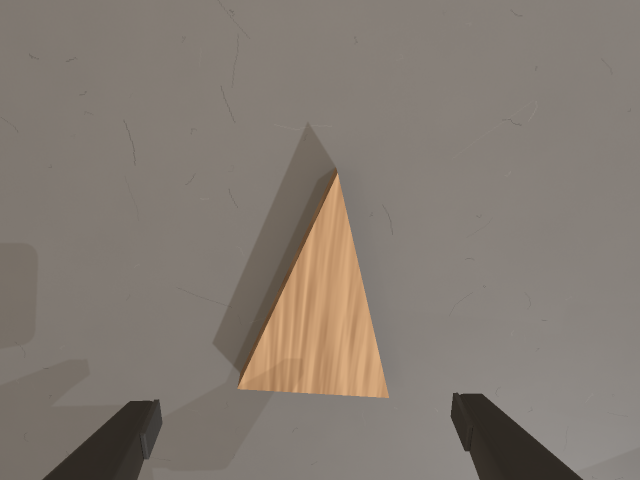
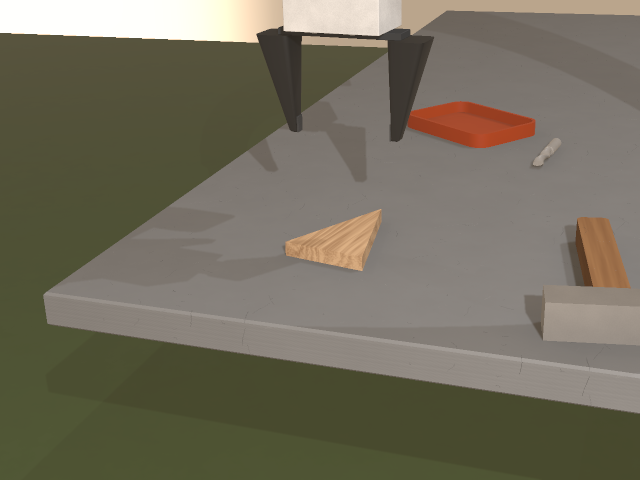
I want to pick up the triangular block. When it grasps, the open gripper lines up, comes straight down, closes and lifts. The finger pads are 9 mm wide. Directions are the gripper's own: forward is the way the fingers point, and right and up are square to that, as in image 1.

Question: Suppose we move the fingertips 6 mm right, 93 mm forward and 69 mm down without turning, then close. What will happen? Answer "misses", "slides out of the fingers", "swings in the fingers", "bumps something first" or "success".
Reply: misses

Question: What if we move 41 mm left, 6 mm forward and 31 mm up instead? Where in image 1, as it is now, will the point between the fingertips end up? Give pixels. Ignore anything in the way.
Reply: (160, 306)

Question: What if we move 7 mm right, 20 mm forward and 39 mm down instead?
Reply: (329, 459)

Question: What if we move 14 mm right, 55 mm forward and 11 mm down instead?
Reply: (340, 339)

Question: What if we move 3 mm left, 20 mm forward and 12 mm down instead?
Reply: (297, 397)

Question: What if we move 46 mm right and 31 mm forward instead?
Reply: (437, 347)
